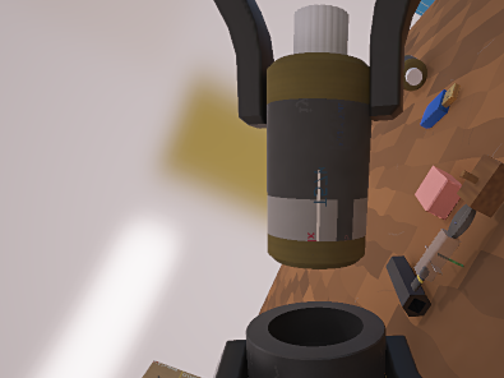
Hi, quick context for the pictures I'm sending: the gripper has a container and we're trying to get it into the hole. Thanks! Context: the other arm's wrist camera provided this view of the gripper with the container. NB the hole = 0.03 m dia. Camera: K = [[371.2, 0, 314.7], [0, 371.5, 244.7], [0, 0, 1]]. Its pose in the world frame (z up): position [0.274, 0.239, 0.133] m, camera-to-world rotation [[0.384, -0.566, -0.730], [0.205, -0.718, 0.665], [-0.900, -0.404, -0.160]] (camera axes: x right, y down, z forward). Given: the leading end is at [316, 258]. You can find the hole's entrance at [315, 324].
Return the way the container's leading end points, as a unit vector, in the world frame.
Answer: [-0.71, -0.57, -0.41]

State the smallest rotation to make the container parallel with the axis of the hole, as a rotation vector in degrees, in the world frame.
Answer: [1, -2, 1]

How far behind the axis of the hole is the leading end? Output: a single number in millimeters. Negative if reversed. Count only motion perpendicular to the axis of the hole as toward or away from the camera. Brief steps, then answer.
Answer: Leading end at [316, 258], hole at [315, 324]
Gap along the axis ≈ 22.2 mm
Pushed straight in, it lands at [317, 328]
Its miss has a component of 3.7 px toward the viewer
Scale that way ≈ 1.32 px/mm
Offset = 3.7 / 1.32 = 2.8 mm
=> -2.8

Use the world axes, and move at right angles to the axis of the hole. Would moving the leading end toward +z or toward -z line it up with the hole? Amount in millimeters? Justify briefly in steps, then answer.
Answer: Move to the right ≈ -0.7 mm, along [0.40, 0.22, -0.89]
Move away from the viewer ≈ 2.8 mm, along [-0.61, 0.79, -0.07]
z: -0.7 × -0.89 + 2.8 × -0.07 = 0.4 mm
=> 0.4 mm +z

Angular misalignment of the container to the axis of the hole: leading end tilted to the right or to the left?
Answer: left

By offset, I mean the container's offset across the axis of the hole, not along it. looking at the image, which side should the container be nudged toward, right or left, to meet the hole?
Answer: left

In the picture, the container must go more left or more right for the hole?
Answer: More left

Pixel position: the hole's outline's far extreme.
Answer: [315, 307]

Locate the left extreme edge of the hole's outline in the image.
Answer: [268, 325]

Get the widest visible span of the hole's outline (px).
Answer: 96

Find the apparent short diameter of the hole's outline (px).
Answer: 39

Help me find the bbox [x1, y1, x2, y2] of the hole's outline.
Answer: [267, 307, 363, 346]

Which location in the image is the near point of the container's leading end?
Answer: [316, 269]

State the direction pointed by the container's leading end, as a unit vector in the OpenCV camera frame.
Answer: [-0.02, 0.98, 0.21]
